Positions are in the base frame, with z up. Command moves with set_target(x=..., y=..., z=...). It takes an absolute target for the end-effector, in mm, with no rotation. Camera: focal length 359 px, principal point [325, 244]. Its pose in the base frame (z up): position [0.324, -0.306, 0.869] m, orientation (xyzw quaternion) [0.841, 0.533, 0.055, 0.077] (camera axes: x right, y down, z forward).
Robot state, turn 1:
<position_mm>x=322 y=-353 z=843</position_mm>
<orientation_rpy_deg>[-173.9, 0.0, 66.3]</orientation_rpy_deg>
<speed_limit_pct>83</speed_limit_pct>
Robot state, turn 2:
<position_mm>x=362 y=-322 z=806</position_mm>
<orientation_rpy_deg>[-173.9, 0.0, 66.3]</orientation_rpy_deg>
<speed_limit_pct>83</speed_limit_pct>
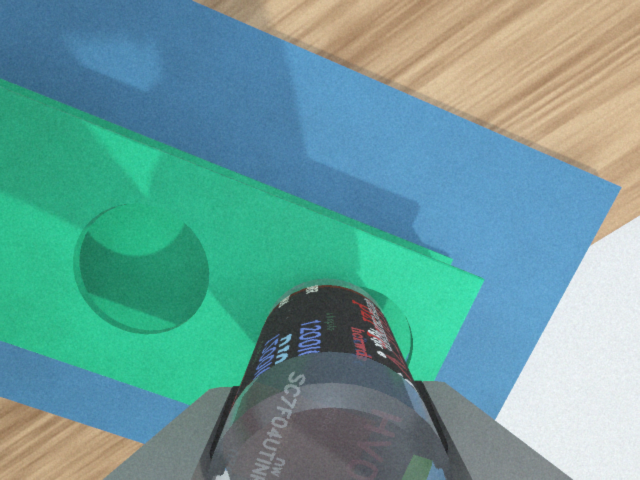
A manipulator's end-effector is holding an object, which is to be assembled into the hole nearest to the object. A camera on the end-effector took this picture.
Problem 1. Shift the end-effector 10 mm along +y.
set_target(x=362, y=-312, z=806)
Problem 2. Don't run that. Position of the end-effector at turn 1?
x=322 y=-353 z=843
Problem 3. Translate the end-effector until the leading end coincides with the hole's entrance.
set_target(x=368, y=-318, z=806)
